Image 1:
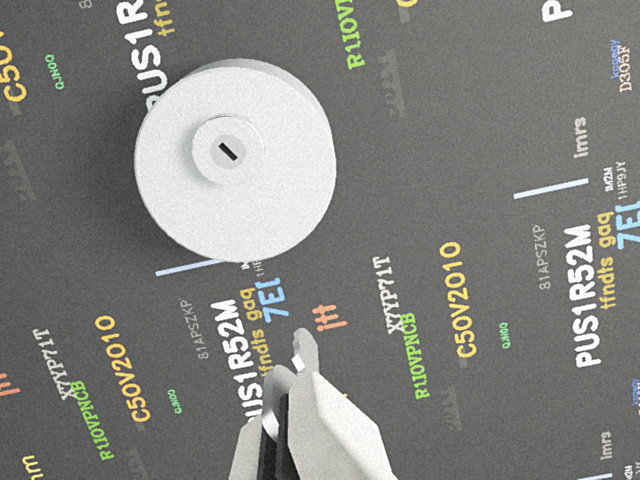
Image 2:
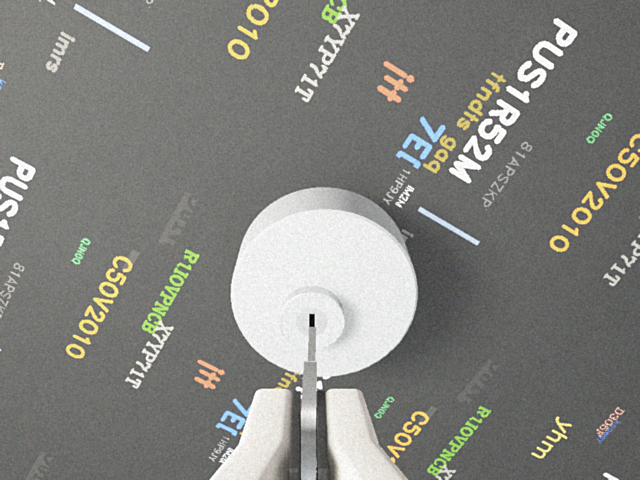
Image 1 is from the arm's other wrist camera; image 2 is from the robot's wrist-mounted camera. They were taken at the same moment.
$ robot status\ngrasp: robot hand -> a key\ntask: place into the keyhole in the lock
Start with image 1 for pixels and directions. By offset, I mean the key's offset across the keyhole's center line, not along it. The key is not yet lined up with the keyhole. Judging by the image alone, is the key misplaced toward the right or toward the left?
Toward the right
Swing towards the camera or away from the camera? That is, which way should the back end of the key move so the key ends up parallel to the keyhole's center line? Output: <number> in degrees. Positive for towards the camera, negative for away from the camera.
-1
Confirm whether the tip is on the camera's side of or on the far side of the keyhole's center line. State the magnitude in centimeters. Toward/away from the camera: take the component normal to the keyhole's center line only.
2.49 cm to the far side
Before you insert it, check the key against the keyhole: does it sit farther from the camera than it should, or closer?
Farther
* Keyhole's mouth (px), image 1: (228, 151)
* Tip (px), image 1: (304, 333)
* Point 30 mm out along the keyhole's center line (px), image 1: (218, 172)
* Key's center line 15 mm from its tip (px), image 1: (305, 361)
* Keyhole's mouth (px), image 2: (311, 322)
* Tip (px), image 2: (312, 334)
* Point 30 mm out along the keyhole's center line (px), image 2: (311, 360)
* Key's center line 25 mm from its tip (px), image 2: (311, 385)
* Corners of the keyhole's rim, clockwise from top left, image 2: (308, 313), (314, 313), (314, 330), (308, 330)
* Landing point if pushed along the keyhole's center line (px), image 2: (312, 227)
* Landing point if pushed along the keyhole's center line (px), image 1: (305, 227)
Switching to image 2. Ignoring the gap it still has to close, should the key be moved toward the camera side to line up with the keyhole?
No
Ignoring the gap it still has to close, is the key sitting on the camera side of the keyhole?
Yes
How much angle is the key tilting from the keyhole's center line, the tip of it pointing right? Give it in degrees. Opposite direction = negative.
+1
